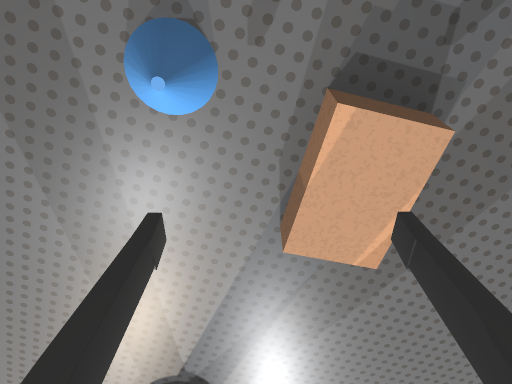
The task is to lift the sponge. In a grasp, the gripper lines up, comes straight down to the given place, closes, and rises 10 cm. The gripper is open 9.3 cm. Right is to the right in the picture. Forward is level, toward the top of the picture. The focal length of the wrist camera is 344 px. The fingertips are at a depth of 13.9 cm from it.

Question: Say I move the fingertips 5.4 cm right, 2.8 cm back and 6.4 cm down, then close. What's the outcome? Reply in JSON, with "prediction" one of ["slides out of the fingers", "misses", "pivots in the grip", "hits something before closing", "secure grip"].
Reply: {"prediction": "secure grip"}

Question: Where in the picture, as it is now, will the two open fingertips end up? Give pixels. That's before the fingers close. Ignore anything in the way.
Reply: (283, 199) and (435, 198)

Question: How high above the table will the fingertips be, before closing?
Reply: 2.5 cm
